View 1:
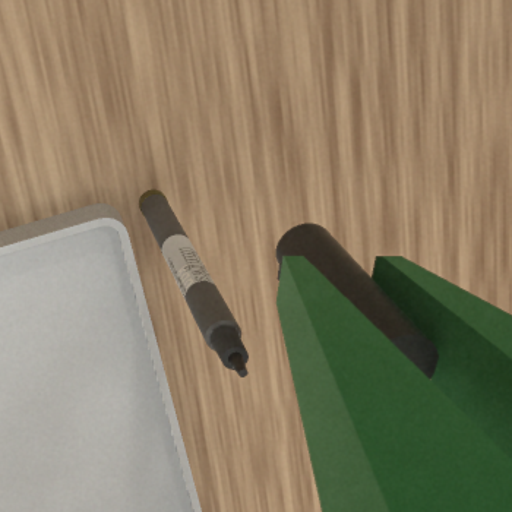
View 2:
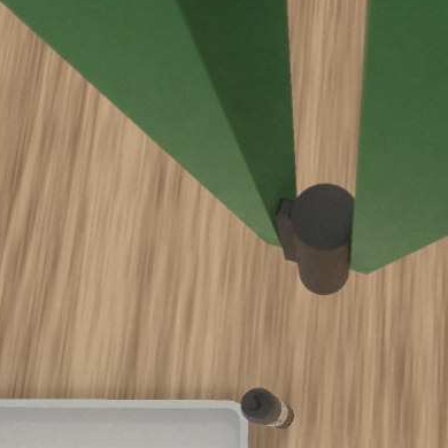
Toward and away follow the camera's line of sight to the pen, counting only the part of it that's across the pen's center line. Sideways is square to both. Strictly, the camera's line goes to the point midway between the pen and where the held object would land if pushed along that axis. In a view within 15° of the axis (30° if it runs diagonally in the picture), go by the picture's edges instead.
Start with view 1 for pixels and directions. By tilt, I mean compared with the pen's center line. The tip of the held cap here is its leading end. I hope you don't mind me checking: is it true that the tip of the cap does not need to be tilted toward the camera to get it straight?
Yes

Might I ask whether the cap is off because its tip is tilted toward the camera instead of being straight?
Yes

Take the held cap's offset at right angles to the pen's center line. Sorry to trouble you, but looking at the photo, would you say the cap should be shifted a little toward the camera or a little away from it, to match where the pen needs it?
away

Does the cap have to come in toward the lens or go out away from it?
out

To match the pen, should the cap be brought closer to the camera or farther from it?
Farther

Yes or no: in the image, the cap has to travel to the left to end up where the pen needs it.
Yes
